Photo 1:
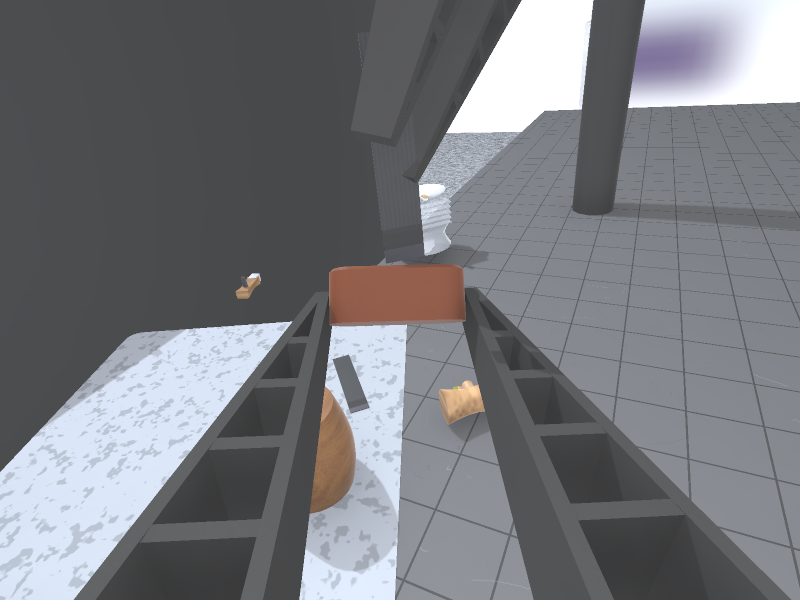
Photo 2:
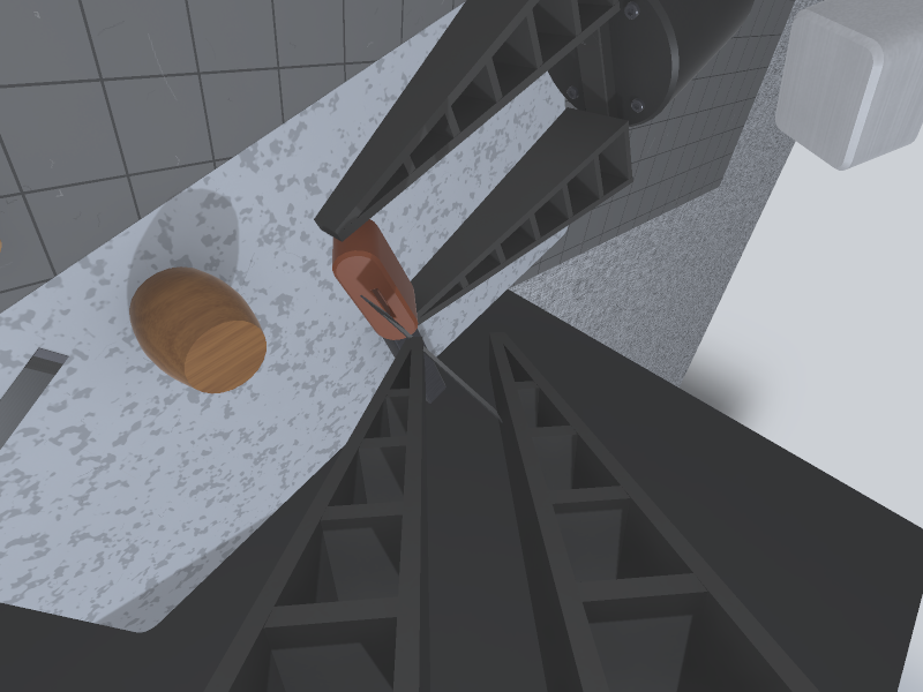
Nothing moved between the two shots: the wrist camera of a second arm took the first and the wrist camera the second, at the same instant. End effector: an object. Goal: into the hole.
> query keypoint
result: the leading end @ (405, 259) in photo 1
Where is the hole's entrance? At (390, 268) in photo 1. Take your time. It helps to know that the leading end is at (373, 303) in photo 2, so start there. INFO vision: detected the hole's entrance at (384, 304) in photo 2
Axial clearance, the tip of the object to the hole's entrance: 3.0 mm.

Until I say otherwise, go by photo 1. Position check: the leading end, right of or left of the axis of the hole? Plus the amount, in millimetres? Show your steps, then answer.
Leading end at (405, 259), hole at (390, 268)
Gap along the axis ≈ 3.0 mm
Pushed straight in, it lands at (405, 269)
Its miss has a component of 15.4 px right
Scale that way ≈ 3.38 px/mm
Offset = 15.4 / 3.38 = 4.6 mm
So: 4.6 mm right
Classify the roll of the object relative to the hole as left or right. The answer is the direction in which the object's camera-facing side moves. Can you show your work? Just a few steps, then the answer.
Across its leading end, its midline runs from (386, 263) to (424, 255)
Matched to the hole, that would run from (385, 261) to (425, 257)
So it's rolled about 13° right
So: right
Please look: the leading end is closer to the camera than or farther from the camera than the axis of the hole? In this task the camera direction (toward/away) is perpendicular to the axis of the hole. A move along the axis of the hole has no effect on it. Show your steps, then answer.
Photo 1: leading end at (405, 259), hole at (390, 268)
Photo 2: leading end at (373, 303), hole at (384, 304)
Let g be the gap along the axis, d the offset away from photo 1's camera, and s the offset to the right in photo 1
s ≈ 4.6 mm
In photo 1 it looks 2.6 mm out along the axis: 0.98 g - 0.2 d = 2.6
In photo 2 it looks -3.2 mm across the axis (right is positive): -0.94 d - 0.34 s = -3.2
Solving: g = 3.0 mm, d = 1.7 mm
So: farther
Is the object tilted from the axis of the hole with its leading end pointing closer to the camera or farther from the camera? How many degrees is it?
33° farther
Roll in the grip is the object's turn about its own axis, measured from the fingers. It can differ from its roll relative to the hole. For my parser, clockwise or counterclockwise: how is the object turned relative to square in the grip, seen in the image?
counterclockwise
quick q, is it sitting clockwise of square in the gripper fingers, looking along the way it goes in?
no
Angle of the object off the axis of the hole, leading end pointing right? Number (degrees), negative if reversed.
4
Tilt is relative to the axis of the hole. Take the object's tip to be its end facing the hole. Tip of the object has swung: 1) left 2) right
2
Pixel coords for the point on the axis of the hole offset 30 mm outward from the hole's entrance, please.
(387, 171)
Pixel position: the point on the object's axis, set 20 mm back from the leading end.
(398, 192)
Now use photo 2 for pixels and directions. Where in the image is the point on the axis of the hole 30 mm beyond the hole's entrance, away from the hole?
(390, 387)
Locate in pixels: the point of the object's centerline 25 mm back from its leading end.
(426, 351)
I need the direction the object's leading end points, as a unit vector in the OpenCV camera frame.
[-0.65, -0.54, 0.53]
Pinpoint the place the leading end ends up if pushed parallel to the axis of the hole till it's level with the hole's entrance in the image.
(372, 296)
